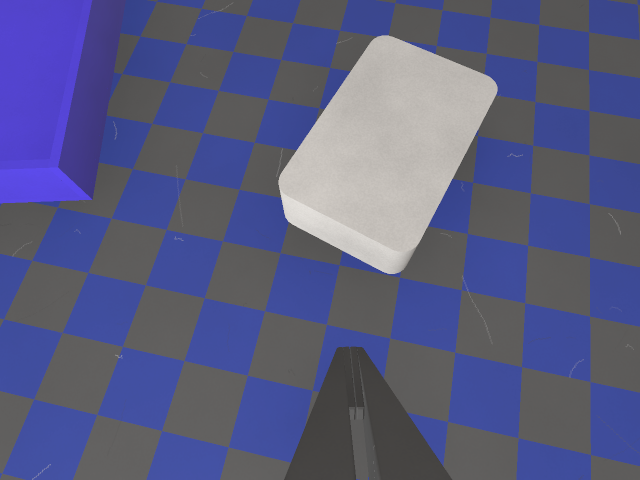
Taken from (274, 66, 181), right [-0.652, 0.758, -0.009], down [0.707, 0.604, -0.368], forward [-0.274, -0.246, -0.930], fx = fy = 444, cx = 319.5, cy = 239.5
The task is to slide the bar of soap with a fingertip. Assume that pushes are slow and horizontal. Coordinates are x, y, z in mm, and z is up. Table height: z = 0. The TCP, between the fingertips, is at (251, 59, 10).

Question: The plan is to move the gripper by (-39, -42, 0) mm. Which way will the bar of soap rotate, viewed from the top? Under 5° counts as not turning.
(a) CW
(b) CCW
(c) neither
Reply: a

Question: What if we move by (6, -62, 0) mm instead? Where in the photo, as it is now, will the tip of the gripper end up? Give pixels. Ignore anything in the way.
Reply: (223, 261)

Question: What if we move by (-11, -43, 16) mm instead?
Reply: (282, 247)
